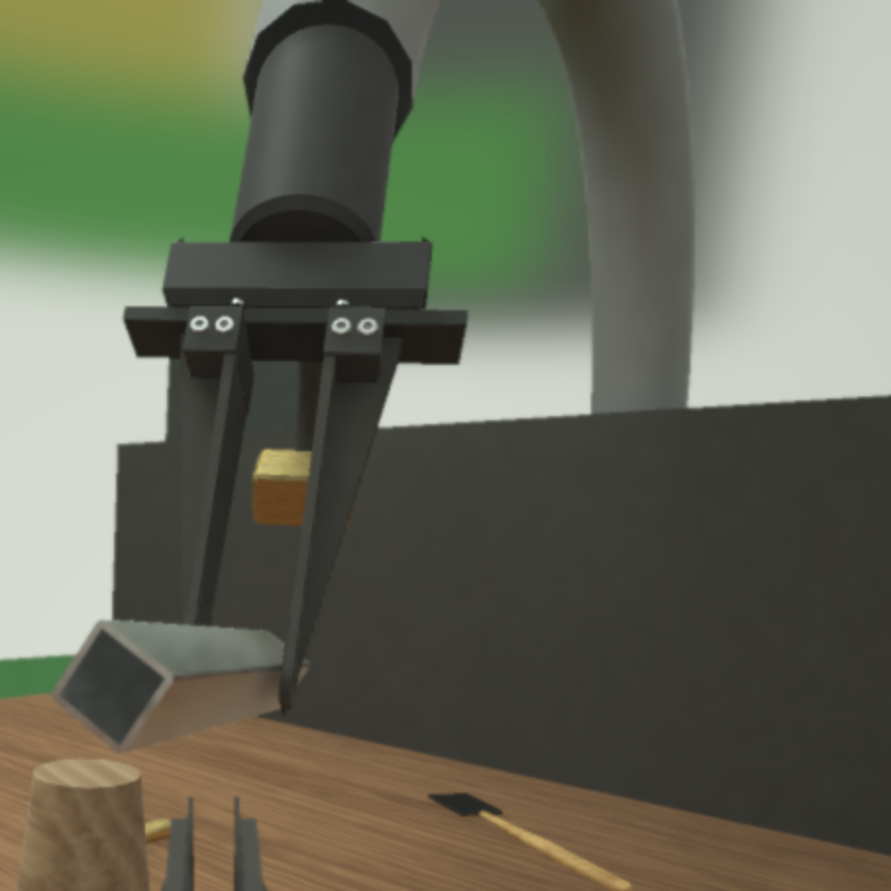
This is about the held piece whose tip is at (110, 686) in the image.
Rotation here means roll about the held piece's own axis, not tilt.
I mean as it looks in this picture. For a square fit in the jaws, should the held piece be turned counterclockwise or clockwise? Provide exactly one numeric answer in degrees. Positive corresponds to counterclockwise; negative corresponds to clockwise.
31
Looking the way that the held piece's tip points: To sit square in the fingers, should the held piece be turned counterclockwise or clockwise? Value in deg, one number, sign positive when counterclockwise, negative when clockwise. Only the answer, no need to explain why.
-31
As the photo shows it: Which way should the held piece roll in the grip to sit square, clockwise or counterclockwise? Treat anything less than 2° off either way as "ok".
counterclockwise
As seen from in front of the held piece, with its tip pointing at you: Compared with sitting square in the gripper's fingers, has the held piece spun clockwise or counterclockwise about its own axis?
clockwise
